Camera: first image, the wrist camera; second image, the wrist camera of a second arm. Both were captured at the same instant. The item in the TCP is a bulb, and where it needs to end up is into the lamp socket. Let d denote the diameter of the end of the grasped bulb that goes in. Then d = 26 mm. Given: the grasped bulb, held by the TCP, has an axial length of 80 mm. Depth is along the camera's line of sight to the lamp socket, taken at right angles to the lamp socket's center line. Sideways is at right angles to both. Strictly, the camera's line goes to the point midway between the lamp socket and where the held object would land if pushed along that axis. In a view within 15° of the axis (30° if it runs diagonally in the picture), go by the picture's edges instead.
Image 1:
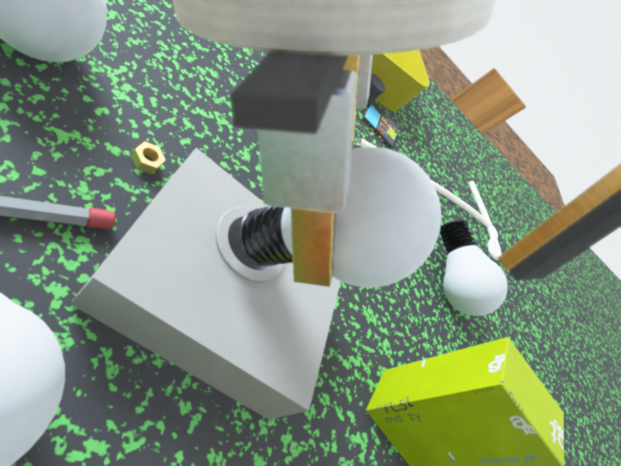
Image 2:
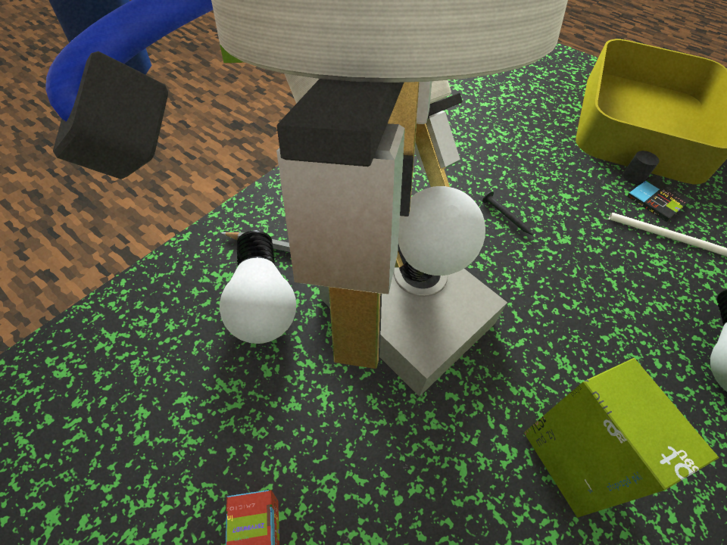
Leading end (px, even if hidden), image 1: (259, 238)
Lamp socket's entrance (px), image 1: (253, 242)
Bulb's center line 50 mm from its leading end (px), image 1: (353, 220)
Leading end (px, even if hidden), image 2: (416, 265)
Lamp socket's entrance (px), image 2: (420, 272)
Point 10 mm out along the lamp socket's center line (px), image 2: (423, 263)
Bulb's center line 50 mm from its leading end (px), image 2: (436, 235)
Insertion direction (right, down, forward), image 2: [-0.05, 0.59, 0.81]
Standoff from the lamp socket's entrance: 10 mm
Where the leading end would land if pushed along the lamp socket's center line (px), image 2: (414, 273)
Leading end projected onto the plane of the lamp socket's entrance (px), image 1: (247, 246)
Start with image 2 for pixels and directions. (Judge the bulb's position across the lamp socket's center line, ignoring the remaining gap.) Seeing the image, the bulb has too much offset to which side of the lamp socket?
The left
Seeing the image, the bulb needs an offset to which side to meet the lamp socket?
The right
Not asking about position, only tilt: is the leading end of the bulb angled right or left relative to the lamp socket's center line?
Left
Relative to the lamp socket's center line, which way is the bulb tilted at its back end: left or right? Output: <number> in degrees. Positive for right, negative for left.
+8.1
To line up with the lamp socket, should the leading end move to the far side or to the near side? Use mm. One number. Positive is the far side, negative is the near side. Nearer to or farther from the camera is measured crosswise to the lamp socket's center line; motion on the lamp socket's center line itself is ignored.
+3
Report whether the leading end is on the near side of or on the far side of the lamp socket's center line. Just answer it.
Near side
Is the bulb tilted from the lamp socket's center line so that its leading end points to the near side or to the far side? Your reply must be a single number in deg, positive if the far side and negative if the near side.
+15.7
